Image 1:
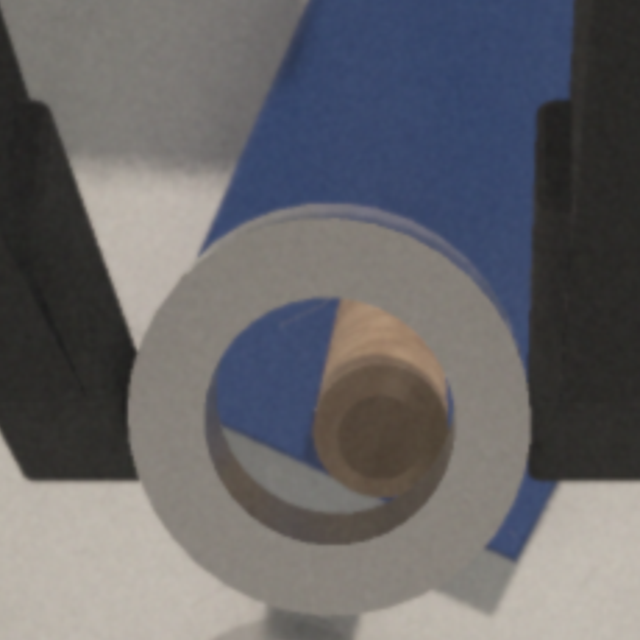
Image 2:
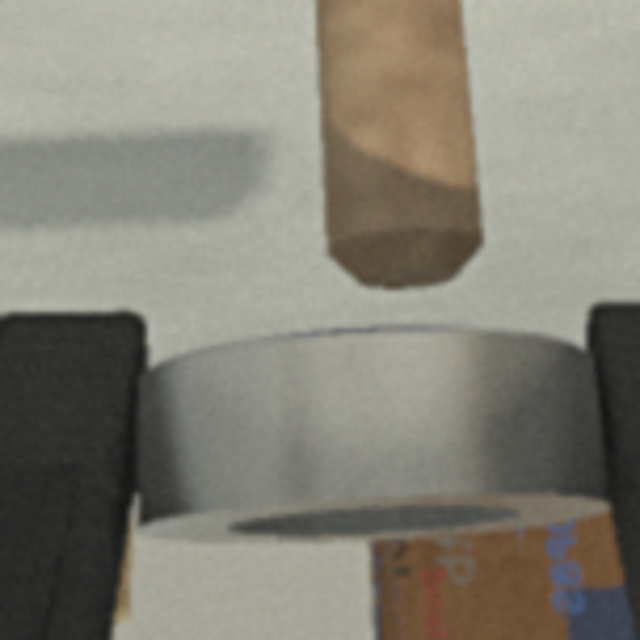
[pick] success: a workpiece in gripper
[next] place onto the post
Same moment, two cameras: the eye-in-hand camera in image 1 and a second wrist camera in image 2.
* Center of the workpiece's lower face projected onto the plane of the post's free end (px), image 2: (359, 265)
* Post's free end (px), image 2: (407, 278)
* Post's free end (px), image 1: (380, 438)
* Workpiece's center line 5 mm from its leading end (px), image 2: (370, 457)
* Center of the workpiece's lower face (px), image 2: (365, 371)

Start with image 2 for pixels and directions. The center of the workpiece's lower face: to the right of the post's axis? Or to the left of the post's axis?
Left

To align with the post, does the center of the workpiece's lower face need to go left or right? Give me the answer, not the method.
Right
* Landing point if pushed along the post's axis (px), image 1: (338, 379)
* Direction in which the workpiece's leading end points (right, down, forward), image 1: [-0.03, -0.35, 0.93]

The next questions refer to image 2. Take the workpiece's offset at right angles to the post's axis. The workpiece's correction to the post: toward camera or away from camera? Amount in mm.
Away from camera, 4.7 mm.
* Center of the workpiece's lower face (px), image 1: (335, 397)
